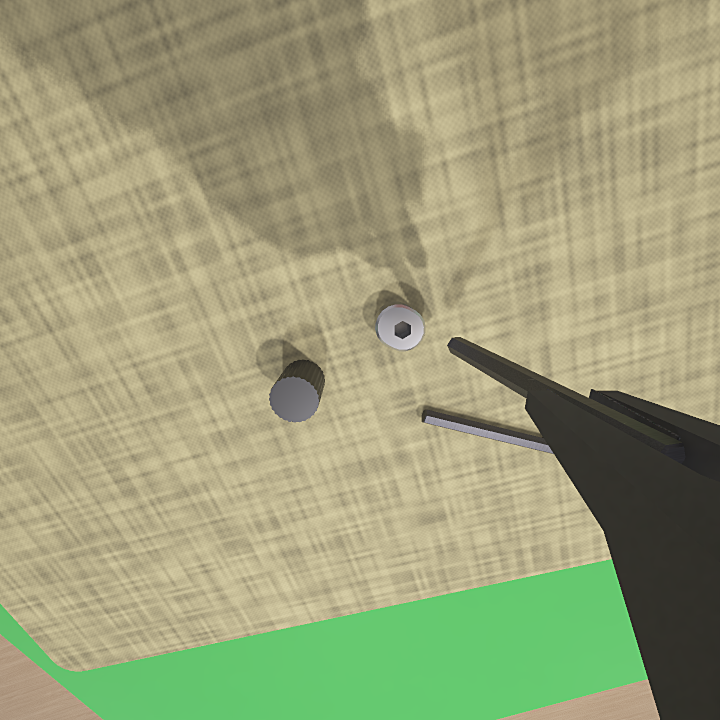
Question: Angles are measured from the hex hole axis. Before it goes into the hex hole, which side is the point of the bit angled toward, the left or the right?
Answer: It's angled toward the left.
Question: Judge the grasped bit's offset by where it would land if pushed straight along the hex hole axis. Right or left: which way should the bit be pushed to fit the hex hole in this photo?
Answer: It should be pushed to the left.
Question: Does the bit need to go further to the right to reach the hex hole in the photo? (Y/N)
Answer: N
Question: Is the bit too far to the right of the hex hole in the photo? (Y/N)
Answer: Y
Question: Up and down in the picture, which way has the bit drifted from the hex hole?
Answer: Down
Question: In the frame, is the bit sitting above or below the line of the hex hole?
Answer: Below
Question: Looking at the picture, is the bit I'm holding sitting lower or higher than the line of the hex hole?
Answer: lower
